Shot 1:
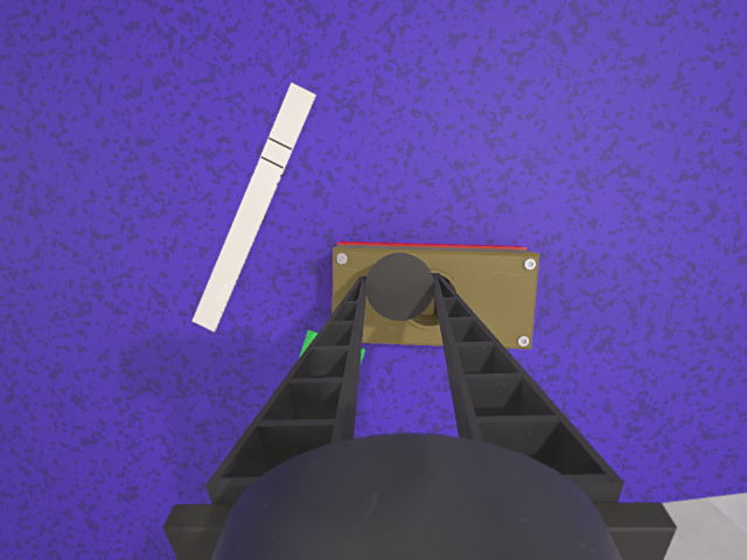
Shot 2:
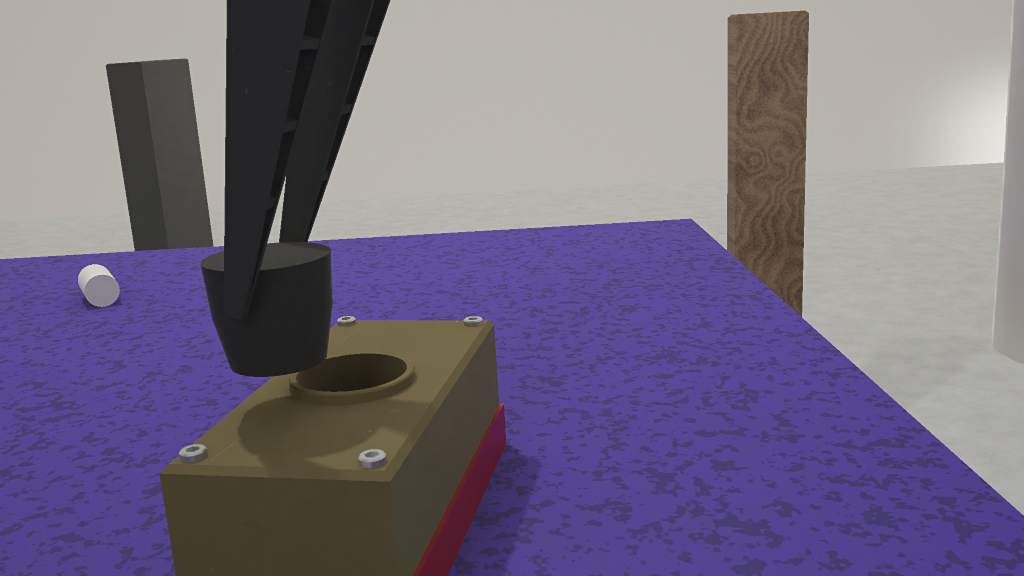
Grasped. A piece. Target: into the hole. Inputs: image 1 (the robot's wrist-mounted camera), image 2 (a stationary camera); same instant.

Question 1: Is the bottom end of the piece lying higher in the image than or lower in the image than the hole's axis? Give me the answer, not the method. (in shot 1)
higher

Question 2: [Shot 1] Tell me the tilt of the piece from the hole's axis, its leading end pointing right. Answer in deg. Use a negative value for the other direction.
0.0
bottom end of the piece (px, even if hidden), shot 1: (399, 278)
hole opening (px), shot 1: (429, 299)
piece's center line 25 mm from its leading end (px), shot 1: (399, 286)
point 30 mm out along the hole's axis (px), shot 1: (434, 312)
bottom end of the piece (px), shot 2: (279, 360)
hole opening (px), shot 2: (351, 371)
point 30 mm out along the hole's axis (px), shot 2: (340, 262)
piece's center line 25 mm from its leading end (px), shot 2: (267, 263)
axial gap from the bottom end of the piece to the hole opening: 9 mm
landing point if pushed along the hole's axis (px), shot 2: (283, 393)
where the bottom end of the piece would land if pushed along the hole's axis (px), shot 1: (399, 276)

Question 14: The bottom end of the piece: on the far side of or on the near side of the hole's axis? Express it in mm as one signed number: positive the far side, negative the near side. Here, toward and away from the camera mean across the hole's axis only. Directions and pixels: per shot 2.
-10

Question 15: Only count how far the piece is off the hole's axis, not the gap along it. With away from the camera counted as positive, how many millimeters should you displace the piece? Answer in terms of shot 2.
10 mm

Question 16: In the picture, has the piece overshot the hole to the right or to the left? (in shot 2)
It has overshot to the left.
